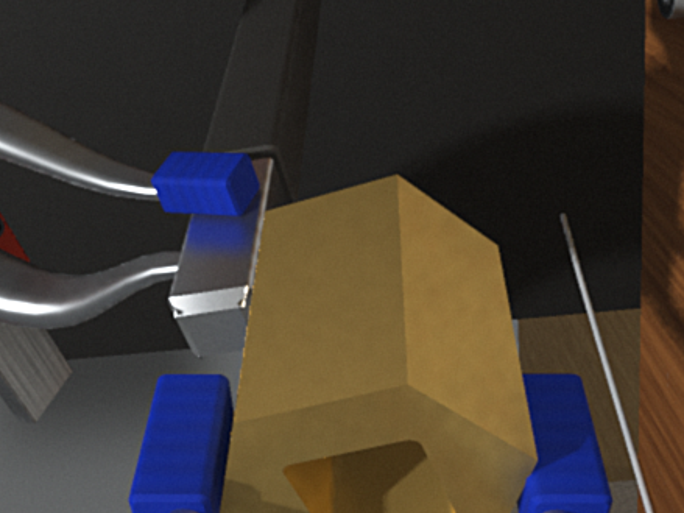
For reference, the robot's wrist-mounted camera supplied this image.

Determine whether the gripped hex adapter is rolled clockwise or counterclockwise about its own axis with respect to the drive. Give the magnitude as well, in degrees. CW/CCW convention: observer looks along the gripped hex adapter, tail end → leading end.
Counterclockwise, 6.7°

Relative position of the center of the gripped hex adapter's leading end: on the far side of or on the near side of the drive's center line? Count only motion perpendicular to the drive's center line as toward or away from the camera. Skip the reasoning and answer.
Near side

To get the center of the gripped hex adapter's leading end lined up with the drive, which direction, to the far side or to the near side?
Far side

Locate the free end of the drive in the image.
(219, 332)

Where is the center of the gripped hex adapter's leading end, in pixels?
(369, 276)

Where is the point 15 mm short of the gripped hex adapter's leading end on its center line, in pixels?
(370, 373)

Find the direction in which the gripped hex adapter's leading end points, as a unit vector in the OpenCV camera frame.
[0.01, -0.60, 0.80]

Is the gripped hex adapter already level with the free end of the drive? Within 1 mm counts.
No

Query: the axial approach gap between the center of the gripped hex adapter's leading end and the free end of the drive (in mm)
10.5 mm

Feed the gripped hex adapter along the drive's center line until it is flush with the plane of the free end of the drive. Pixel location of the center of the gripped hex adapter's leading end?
(370, 220)

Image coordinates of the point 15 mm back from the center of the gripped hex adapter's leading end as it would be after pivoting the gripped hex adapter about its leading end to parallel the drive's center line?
(368, 374)

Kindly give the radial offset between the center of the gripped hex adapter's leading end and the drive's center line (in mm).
30.5 mm
